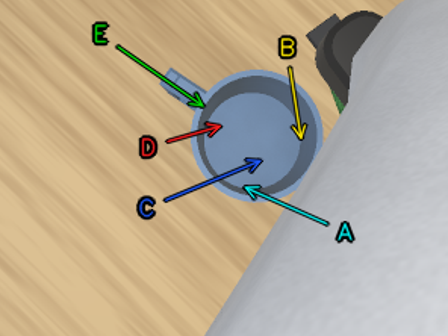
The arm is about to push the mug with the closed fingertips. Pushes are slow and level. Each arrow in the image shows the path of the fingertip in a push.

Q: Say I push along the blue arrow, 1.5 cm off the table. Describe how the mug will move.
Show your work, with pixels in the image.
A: The push goes from [165, 200] to [260, 160].
In the image, it goes mostly right.
The center of mass is at [245, 133].
The push's line passes below the center of mass.
Pushing right, below the center of mass, turns it counterclockwise.
Answer: It slides, and turns counterclockwise by about 20° (seen from above).
